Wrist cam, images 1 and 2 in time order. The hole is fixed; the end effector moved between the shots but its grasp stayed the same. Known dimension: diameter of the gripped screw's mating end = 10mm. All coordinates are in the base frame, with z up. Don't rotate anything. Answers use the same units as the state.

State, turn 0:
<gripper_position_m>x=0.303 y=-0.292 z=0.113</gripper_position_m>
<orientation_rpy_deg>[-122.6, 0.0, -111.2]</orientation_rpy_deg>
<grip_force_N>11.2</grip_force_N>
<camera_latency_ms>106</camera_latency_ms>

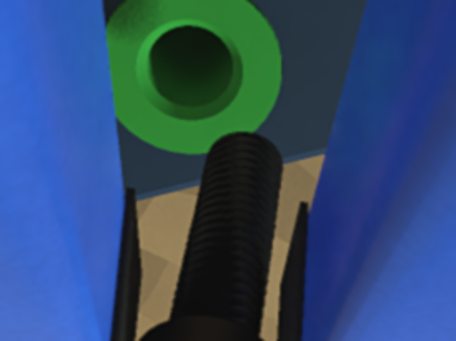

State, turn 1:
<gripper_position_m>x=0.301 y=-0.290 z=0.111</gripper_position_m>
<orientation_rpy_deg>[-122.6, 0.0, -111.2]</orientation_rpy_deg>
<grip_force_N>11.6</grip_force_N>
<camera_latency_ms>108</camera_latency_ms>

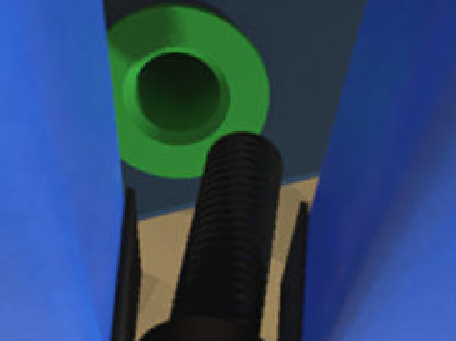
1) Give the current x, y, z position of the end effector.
x=0.301 y=-0.290 z=0.111
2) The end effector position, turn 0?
x=0.303 y=-0.292 z=0.113
